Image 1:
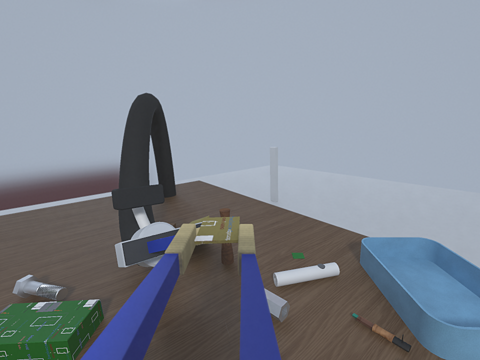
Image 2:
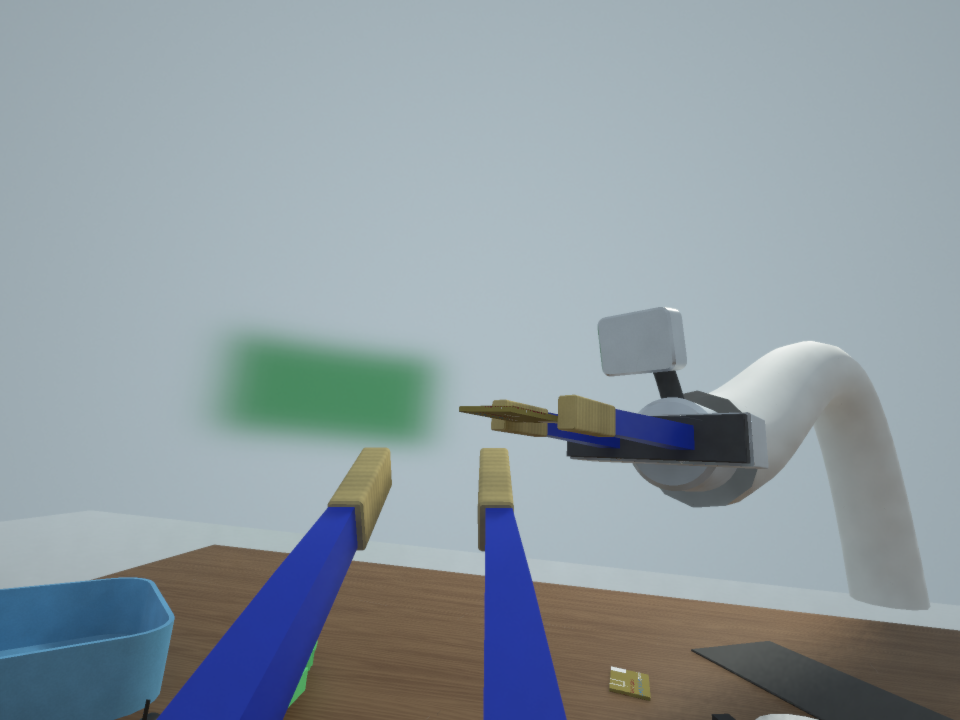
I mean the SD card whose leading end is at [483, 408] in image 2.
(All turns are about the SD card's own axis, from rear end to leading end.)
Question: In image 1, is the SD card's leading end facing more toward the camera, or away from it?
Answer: Away
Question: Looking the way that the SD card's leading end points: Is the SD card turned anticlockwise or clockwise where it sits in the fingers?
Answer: Anticlockwise
